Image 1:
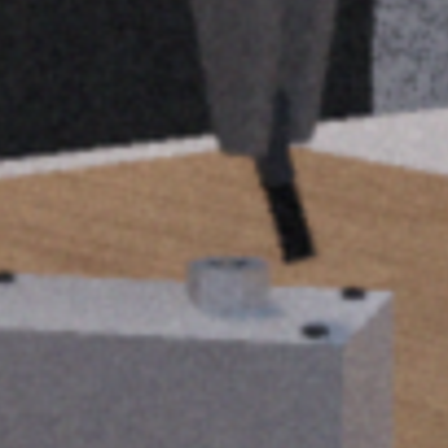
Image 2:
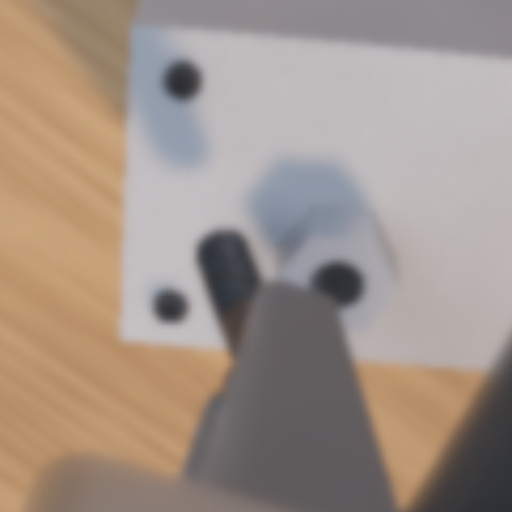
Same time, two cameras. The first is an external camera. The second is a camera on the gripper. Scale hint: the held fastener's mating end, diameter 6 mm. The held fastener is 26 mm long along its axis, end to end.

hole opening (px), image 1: (229, 263)
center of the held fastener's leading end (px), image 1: (301, 260)
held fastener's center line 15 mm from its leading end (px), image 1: (274, 166)
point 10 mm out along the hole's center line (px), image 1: (228, 200)
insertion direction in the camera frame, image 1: [0.00, 0.98, 0.22]
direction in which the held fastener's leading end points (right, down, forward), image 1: [0.27, 0.96, 0.12]
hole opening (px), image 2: (337, 285)
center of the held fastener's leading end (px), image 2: (221, 250)
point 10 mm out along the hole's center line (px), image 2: (337, 342)
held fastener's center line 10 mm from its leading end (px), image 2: (243, 309)
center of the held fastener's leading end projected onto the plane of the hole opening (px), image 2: (222, 239)
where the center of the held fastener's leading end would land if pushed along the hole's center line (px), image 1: (300, 272)
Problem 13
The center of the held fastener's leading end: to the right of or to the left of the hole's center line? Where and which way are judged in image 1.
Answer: right
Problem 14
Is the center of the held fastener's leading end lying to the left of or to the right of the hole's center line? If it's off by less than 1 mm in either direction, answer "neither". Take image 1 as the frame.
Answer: right
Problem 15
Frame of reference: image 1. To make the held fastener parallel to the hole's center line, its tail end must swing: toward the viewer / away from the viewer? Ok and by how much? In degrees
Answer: toward, 6 degrees
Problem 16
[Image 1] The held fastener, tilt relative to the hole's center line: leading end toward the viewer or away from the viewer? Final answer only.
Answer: toward
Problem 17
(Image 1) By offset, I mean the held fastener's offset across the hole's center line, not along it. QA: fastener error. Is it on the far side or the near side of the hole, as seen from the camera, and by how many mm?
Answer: Near side, 7.1 mm
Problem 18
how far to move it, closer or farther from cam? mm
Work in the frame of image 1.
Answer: farther, 7.1 mm
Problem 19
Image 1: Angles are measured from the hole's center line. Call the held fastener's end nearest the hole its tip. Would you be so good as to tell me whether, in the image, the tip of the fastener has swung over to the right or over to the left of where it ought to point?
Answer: It has swung 16° over to the right.
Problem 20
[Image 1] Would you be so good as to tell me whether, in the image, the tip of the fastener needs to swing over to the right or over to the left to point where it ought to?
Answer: It needs to swing 16° over to the left.
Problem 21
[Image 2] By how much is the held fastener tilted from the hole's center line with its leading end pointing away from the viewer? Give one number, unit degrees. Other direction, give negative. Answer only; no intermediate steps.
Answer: -2
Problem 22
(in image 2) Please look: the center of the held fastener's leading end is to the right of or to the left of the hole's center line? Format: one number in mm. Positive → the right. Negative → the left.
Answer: -12.2
